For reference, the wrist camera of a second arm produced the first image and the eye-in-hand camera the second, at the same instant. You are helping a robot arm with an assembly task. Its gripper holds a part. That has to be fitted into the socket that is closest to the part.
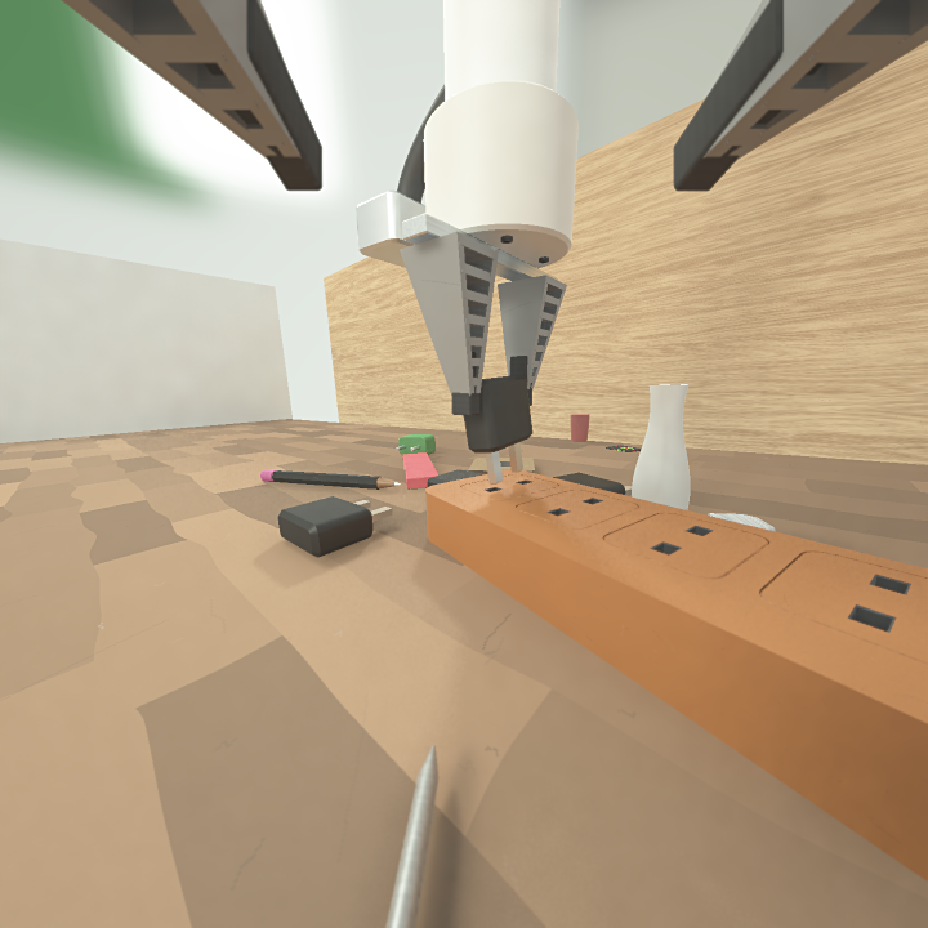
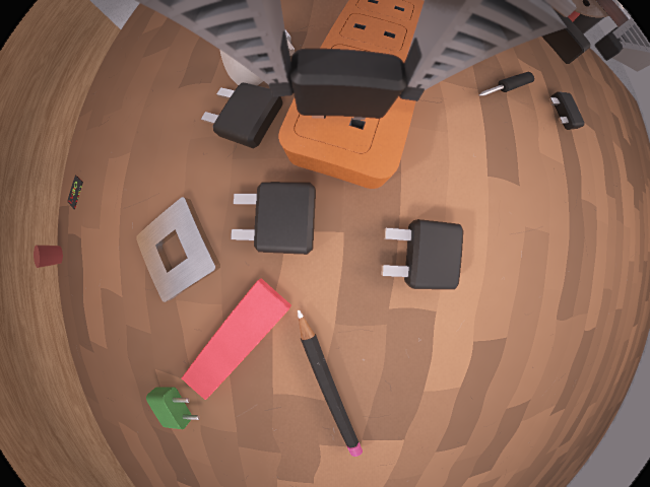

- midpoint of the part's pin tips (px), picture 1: [507, 476]
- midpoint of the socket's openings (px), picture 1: [509, 485]
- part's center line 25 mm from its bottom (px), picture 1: [500, 429]
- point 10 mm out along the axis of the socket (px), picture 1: [509, 467]
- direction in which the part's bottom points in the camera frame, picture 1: [0.16, 0.97, 0.19]
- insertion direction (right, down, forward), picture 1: [0.03, 0.98, 0.21]
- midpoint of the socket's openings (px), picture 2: [338, 117]
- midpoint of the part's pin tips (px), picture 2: [338, 115]
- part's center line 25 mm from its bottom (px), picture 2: [343, 94]
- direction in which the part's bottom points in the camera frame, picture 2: [-0.04, -0.15, 0.99]
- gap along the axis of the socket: 5 mm
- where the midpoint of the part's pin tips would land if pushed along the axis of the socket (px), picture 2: [338, 119]
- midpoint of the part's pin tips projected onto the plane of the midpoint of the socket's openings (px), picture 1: [507, 485]
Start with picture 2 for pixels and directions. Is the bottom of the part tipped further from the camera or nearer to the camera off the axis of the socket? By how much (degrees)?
6° further
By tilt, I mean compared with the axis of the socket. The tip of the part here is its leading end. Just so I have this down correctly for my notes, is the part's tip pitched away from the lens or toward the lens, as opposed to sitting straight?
Away
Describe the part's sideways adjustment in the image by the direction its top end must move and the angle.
Left, 4°
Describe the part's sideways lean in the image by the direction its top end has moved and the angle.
Right, 4°
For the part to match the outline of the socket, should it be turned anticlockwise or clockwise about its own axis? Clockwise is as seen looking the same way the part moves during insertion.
clockwise
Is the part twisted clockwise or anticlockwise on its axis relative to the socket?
anticlockwise
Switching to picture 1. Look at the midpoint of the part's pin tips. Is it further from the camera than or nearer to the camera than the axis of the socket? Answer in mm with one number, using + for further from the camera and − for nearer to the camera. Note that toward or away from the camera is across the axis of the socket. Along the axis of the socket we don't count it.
+1
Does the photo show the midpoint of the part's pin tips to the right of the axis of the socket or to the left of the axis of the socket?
left
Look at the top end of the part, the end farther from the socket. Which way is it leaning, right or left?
Left
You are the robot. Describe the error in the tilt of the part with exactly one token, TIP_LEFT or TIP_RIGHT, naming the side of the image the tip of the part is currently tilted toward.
TIP_RIGHT
